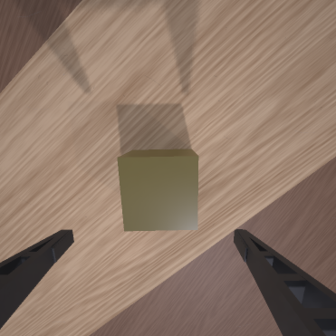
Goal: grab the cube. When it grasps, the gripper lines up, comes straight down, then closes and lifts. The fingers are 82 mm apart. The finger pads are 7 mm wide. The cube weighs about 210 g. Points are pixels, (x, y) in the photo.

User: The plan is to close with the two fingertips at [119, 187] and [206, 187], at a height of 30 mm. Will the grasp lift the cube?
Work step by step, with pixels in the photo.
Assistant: Way in: clear.
The fingers overlap it by 32 mm from their tips.
Width at the pads: 61 mm
Once gripped, the pads press on it head-on.
Weight: about 210 g
Center of mass: [161, 185], 2 mm horizontally from the middle of where it's gripped
The pads can hold that.
Answer: Yes.
